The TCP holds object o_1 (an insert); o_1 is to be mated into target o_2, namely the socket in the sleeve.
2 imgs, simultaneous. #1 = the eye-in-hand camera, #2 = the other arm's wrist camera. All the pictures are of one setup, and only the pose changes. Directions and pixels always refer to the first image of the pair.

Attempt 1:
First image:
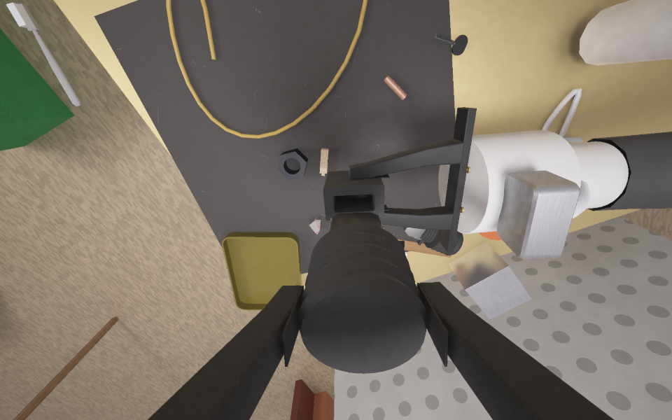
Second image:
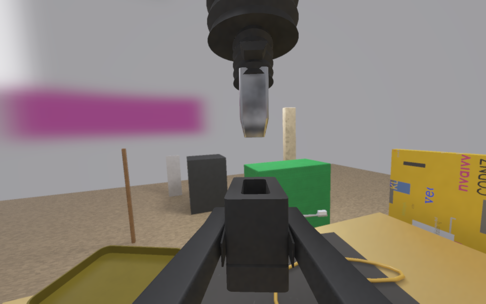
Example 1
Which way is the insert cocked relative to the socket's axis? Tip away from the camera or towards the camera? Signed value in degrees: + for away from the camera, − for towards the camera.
0.0

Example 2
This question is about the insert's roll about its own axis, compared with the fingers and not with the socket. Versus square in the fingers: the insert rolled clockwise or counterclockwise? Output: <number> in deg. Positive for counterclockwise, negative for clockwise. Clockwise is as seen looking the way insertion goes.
0.0

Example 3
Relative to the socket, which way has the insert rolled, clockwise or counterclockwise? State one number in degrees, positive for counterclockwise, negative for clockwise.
0.0
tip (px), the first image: [355, 219]
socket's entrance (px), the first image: [354, 203]

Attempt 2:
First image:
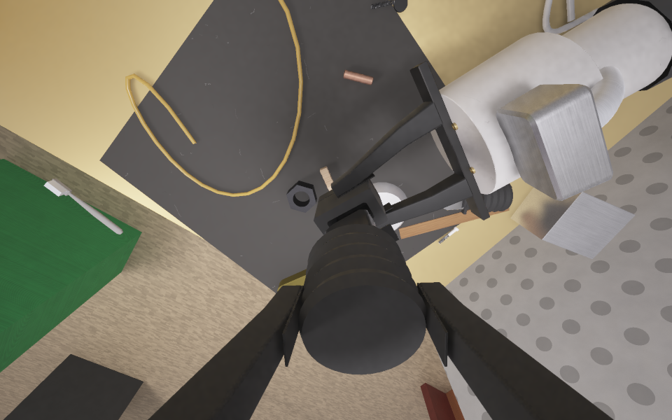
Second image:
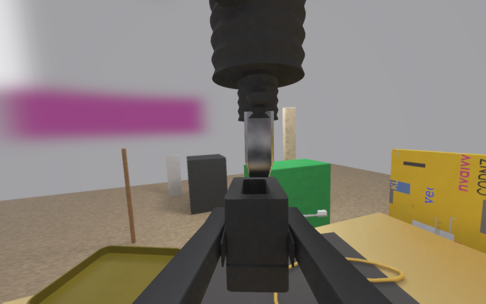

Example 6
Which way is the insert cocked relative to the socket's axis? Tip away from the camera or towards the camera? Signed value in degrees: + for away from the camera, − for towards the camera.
1.4

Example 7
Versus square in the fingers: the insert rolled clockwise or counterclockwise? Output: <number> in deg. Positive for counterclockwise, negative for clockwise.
27.8

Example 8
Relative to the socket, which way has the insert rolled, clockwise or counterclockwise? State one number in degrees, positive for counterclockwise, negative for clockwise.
-0.1
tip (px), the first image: [349, 222]
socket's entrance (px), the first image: [350, 220]

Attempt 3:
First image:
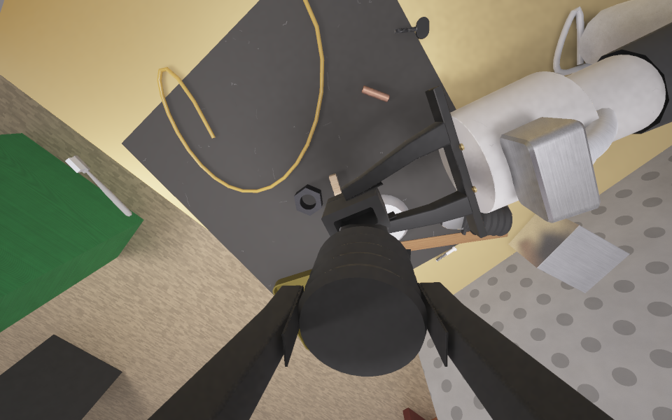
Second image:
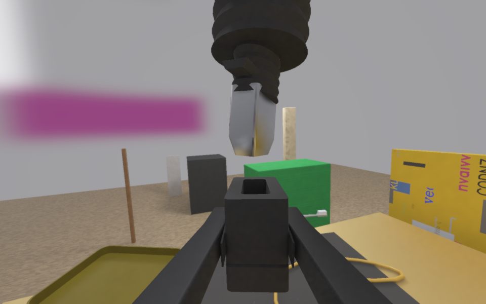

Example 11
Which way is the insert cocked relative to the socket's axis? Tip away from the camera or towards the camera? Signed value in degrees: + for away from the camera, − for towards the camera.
3.7

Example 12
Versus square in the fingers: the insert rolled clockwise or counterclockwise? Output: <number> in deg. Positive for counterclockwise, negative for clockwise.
-0.3

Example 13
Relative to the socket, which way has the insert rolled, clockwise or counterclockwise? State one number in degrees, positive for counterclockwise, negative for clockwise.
-22.1
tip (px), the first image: [364, 231]
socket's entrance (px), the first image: [355, 222]

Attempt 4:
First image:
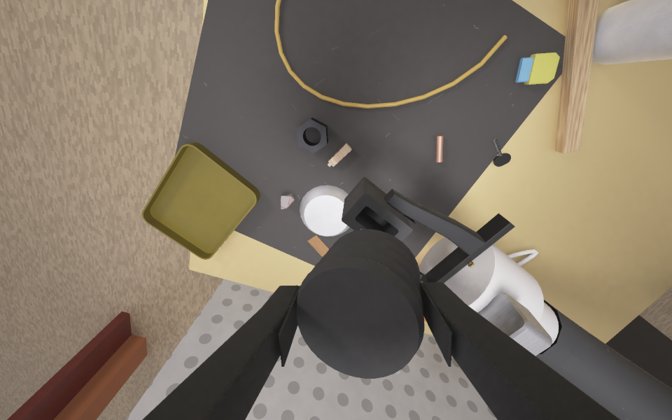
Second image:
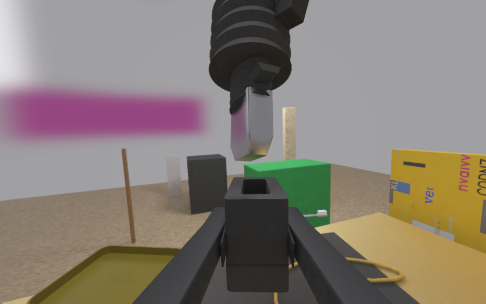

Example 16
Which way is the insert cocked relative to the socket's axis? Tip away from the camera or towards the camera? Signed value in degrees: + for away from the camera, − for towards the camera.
12.4

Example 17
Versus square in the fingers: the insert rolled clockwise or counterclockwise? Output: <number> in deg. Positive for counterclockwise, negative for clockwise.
-21.7

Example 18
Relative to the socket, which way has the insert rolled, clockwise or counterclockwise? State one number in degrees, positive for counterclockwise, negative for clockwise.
21.2
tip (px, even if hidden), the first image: [380, 242]
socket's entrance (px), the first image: [376, 225]
